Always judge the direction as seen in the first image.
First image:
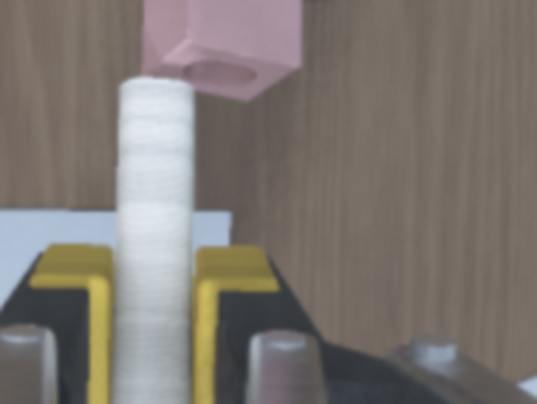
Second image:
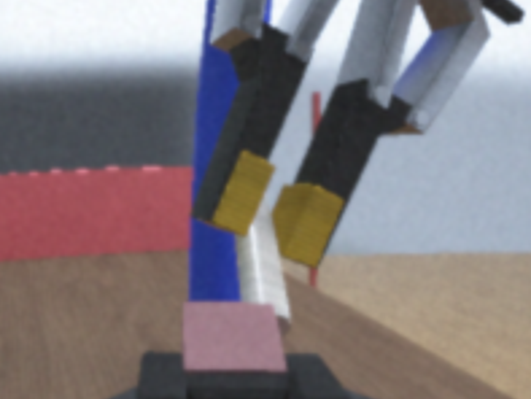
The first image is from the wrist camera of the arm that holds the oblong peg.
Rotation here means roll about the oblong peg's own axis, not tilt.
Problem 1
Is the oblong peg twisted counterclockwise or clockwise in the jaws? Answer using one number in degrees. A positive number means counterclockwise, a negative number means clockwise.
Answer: -9
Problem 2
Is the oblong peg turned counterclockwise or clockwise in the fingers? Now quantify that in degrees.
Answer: Clockwise, 9°
